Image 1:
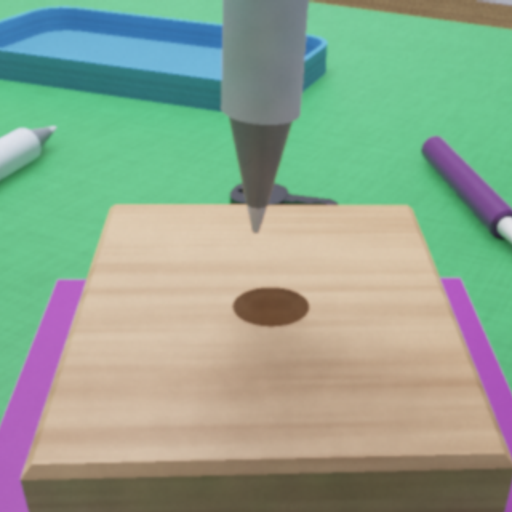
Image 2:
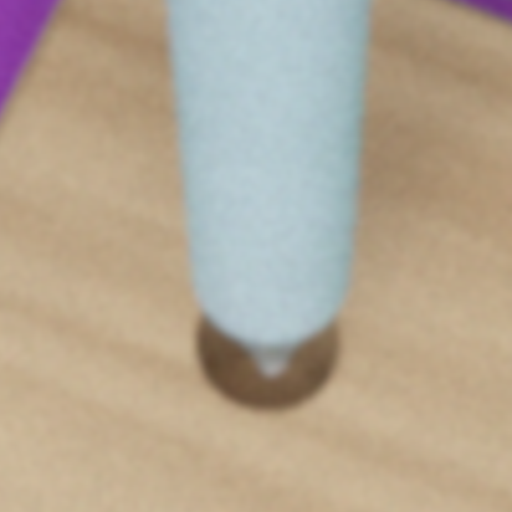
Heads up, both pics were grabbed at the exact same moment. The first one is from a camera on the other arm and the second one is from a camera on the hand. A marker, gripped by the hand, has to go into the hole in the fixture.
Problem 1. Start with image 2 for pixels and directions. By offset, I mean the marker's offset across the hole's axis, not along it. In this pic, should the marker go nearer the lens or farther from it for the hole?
Farther

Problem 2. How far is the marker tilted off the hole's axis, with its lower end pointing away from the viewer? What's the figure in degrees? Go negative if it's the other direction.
-1

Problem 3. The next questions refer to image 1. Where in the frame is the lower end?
(255, 231)

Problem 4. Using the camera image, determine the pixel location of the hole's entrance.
(271, 306)

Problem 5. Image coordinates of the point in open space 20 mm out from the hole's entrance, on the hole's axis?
(271, 201)

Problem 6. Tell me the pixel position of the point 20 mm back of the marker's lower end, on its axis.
(260, 119)

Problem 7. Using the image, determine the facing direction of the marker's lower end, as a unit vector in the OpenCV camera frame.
[-0.09, 0.80, 0.60]

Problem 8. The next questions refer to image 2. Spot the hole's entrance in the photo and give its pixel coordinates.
(267, 343)

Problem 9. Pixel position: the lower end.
(272, 367)

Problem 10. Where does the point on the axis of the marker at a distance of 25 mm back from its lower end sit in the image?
(271, 249)

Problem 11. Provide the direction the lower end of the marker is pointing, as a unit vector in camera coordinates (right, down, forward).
[0.00, 0.37, 0.93]

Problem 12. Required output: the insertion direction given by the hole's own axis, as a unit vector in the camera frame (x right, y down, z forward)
[-0.04, 0.34, 0.94]

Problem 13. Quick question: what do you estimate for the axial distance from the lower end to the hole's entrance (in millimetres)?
11.6

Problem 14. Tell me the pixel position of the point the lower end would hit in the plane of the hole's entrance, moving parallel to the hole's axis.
(267, 410)

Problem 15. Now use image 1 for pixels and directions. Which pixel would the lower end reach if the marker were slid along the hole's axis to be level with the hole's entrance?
(256, 289)

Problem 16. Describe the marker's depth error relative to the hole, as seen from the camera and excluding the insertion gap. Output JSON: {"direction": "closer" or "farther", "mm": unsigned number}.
{"direction": "farther", "mm": 6.2}

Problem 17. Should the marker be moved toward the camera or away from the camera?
toward the camera
